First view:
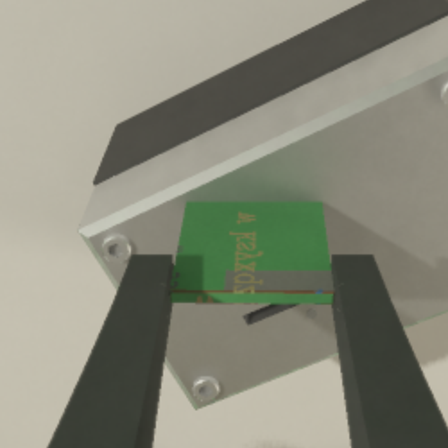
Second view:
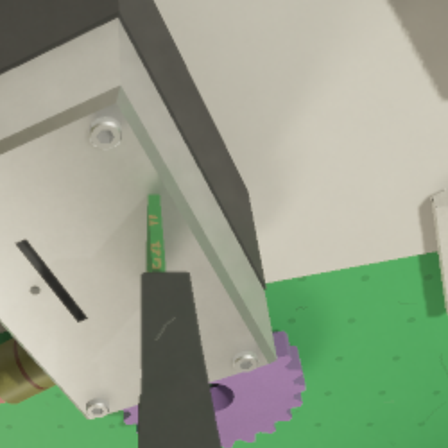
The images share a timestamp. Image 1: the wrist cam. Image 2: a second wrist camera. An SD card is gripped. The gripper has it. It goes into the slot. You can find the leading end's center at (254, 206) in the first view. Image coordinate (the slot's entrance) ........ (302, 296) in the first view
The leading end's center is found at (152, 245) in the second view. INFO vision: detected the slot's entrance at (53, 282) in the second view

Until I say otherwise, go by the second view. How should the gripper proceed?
Roll the SD card 26° counterclockwise, as seen from its back end. Shift the SD card 18.6 mm left and 9.5 mm farther from the camera. Then push it straight in.
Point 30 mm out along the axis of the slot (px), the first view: (311, 392)
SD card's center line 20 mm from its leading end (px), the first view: (252, 259)
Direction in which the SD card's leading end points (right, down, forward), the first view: [0.03, -0.53, 0.85]
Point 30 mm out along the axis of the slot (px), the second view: (48, 408)
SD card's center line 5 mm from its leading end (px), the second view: (153, 264)
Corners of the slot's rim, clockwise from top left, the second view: (14, 243), (26, 238), (88, 318), (77, 322)
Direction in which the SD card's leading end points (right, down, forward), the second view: [0.00, -0.75, 0.66]
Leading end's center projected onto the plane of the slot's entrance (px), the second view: (151, 244)
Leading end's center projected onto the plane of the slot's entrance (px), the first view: (254, 206)
